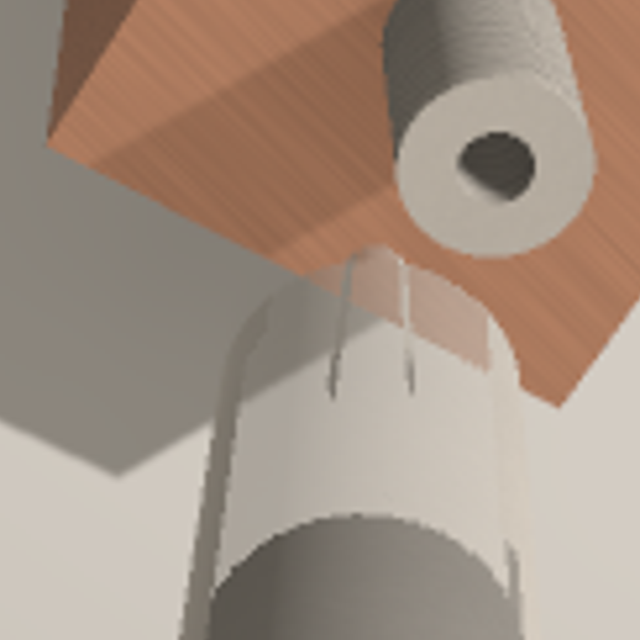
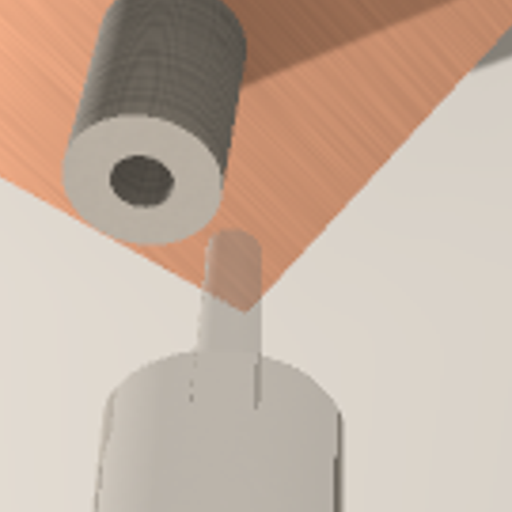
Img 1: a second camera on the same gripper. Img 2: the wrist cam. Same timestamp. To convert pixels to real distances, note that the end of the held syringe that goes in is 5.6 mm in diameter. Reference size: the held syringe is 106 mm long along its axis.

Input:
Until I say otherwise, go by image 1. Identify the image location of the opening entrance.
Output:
(496, 168)
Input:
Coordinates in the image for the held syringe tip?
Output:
(375, 274)
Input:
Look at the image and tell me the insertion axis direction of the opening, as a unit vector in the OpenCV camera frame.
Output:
[-0.10, -0.39, 0.92]
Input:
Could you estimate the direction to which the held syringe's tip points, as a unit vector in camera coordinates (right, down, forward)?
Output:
[-0.04, -0.29, 0.96]
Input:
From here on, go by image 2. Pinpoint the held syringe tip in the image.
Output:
(233, 247)
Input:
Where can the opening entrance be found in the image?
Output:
(142, 182)
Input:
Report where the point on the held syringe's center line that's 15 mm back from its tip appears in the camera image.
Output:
(225, 379)
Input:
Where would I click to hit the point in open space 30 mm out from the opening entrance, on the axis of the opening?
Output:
(90, 410)
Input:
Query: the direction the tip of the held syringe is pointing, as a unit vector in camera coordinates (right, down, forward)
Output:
[0.04, -0.77, 0.64]
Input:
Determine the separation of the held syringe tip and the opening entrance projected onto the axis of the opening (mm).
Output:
11.1
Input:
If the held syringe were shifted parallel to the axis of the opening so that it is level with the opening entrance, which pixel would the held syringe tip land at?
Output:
(246, 169)
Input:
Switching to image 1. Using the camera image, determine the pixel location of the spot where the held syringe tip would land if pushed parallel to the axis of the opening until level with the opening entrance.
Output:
(368, 200)
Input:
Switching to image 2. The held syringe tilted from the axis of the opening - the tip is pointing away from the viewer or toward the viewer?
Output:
Toward
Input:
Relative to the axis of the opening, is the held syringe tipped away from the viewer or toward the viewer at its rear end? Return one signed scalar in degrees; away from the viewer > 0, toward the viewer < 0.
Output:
5
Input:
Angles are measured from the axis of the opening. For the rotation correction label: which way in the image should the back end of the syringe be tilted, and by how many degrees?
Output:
Left, 4°
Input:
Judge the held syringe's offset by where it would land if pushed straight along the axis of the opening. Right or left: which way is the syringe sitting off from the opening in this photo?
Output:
right
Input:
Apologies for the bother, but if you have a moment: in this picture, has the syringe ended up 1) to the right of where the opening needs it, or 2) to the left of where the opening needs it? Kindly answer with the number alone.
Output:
1
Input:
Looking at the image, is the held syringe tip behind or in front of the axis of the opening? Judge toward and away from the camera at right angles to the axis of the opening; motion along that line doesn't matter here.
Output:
In front
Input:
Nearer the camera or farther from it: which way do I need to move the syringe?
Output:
Farther from it.
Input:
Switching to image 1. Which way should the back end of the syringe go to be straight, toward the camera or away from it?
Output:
Away from the camera, by 6°.
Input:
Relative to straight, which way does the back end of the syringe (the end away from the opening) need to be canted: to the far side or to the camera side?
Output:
Far side
